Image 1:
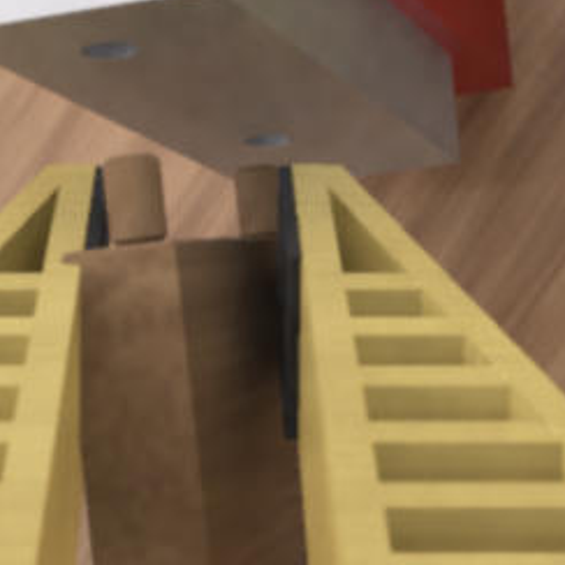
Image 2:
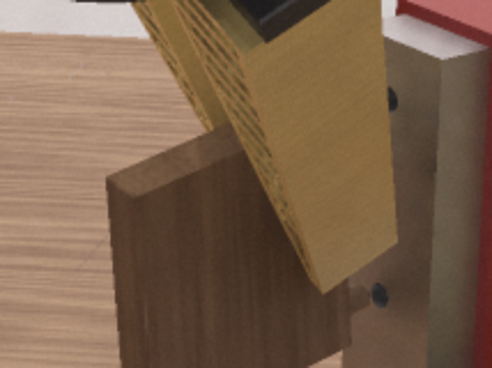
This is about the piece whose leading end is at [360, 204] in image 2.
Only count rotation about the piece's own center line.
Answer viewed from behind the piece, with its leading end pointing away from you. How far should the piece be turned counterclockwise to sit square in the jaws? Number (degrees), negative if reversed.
-17

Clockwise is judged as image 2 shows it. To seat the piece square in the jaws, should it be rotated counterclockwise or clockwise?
clockwise
